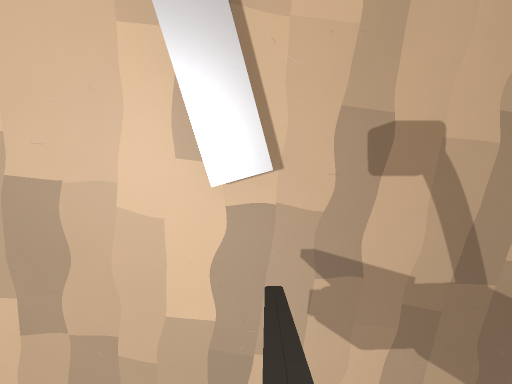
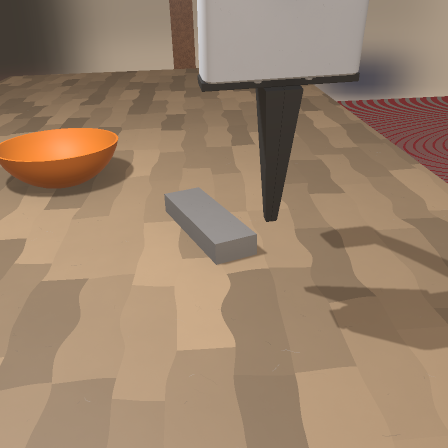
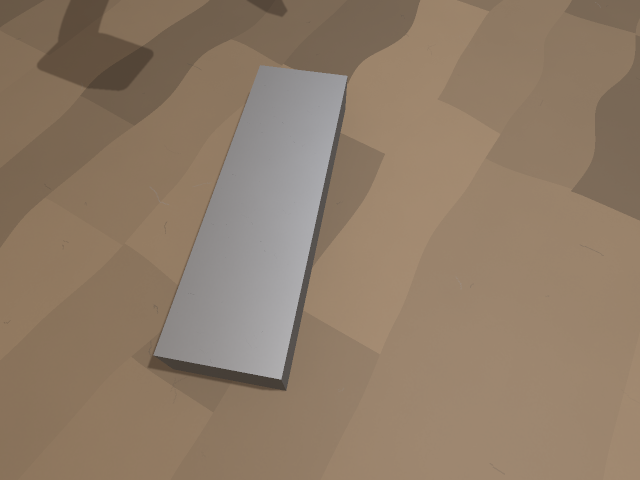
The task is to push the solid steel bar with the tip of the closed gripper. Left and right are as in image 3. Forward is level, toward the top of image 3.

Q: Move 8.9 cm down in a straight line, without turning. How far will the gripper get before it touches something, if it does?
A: About 6.4 cm
